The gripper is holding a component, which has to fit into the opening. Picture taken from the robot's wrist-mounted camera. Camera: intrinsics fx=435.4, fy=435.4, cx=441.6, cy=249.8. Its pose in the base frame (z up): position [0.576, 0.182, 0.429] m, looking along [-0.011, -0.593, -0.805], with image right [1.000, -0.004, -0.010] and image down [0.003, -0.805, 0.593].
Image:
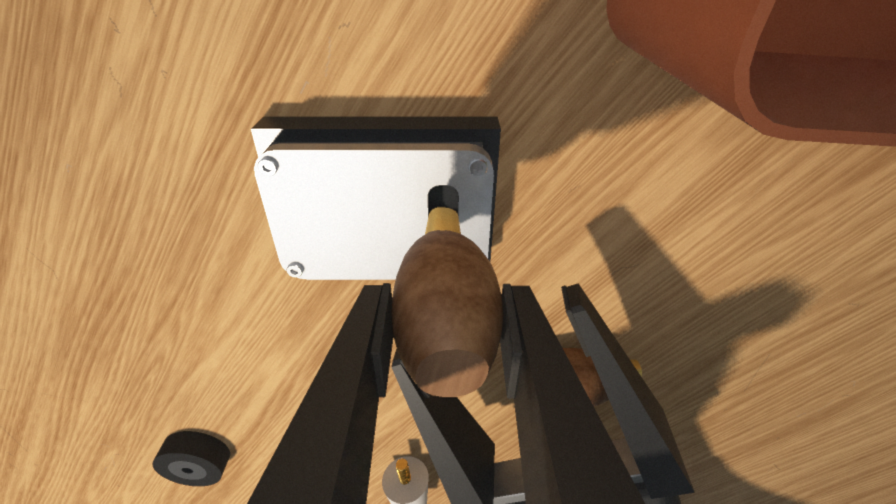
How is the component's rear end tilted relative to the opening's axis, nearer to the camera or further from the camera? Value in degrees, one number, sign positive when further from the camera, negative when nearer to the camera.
2
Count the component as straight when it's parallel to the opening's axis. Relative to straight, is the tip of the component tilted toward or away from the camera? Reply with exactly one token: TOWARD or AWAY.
TOWARD
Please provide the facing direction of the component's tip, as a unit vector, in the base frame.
[-0.06, 0.03, -1.00]
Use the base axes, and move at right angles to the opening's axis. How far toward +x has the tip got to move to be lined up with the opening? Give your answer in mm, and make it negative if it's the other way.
1
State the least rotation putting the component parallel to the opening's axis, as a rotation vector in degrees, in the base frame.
[-2, -4, 0]
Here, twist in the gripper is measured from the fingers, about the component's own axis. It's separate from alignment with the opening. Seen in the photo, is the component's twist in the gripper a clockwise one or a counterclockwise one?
It's a clockwise twist.
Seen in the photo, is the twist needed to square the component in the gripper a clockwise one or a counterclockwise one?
It's a counterclockwise twist.
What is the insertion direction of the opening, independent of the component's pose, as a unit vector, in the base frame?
[0.00, 0.00, -1.00]
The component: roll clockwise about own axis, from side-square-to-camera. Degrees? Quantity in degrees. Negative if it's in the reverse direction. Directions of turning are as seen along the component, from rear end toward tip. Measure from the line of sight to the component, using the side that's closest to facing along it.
15
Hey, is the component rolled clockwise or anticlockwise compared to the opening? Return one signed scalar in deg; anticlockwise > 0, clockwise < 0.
-11
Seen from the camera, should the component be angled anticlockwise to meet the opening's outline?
Yes
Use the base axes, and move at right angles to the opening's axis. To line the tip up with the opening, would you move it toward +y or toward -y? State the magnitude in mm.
0 mm
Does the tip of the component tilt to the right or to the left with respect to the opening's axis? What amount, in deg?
4° left
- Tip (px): (439, 231)
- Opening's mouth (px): (443, 211)
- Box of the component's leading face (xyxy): [423, 207, 457, 253]
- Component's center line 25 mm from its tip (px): (444, 281)
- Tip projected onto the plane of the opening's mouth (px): (440, 212)
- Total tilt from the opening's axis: 4°
